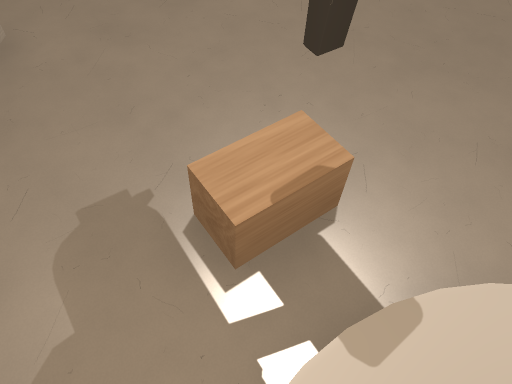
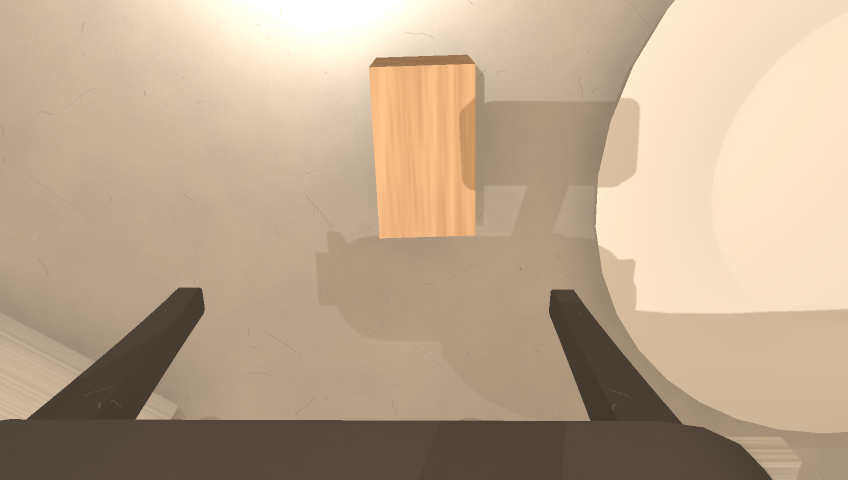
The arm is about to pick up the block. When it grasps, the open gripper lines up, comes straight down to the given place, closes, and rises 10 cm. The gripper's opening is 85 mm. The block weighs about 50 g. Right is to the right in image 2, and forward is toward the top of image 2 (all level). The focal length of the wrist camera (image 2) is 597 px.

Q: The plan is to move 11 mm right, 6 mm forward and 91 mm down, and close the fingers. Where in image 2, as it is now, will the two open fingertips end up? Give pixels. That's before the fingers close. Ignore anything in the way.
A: [311, 175] and [532, 176]

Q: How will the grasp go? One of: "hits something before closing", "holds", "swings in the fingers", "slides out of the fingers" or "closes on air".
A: holds
